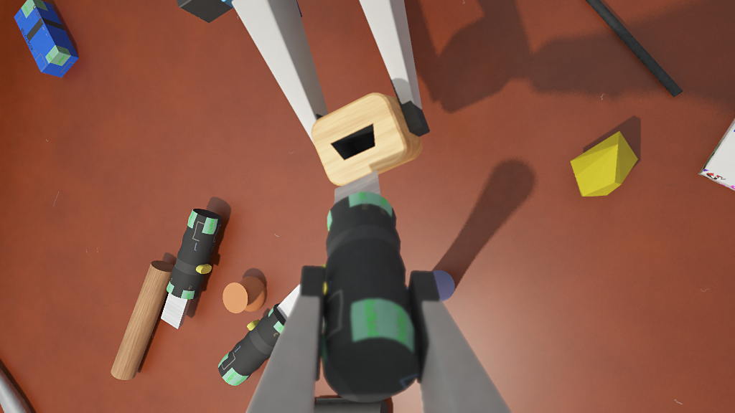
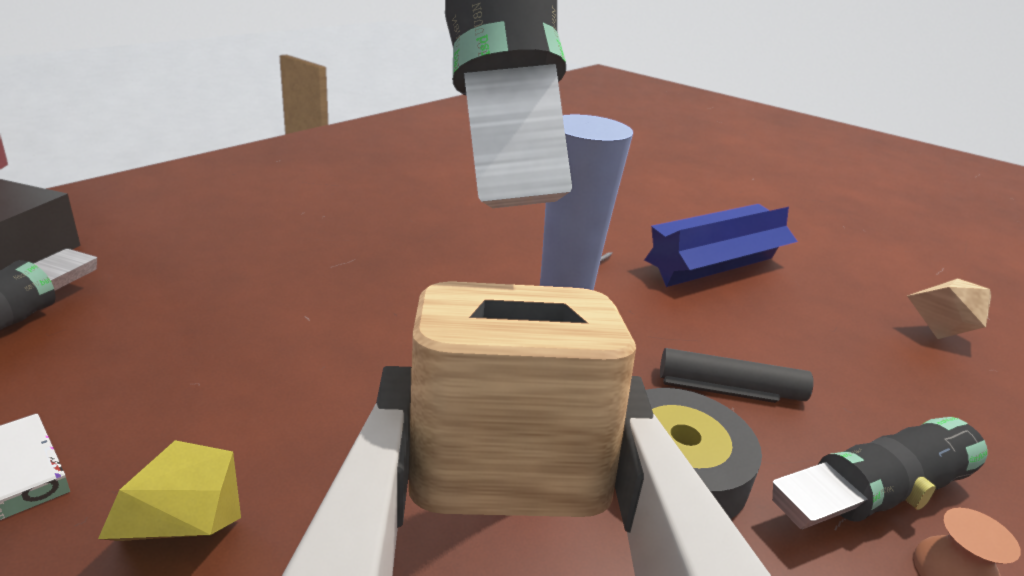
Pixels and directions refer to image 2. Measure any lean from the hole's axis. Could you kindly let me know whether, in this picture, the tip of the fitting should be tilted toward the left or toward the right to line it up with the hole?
The tip should be tilted toward the left.
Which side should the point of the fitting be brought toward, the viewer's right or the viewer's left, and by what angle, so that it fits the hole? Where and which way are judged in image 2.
The viewer's left, 12°
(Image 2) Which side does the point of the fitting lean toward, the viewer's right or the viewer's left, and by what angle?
The viewer's right, 12°
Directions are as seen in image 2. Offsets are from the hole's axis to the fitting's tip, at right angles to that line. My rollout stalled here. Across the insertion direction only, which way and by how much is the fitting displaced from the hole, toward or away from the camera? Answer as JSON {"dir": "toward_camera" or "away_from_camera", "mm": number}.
{"dir": "away_from_camera", "mm": 15}
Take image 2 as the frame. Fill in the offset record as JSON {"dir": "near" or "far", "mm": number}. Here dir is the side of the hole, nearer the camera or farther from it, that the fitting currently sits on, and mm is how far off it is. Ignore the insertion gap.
{"dir": "far", "mm": 15}
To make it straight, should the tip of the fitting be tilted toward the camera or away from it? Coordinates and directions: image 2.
The tip should be tilted 27° away from the camera.
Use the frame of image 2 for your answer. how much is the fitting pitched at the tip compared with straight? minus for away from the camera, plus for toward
+27°
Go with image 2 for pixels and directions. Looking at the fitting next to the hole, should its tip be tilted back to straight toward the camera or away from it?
Its tip should be tilted back away from the camera.
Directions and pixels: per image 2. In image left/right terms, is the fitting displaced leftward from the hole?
Yes
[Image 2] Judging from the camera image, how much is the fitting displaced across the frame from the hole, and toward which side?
2 mm toward the left
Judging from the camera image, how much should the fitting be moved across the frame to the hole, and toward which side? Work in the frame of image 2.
2 mm toward the right
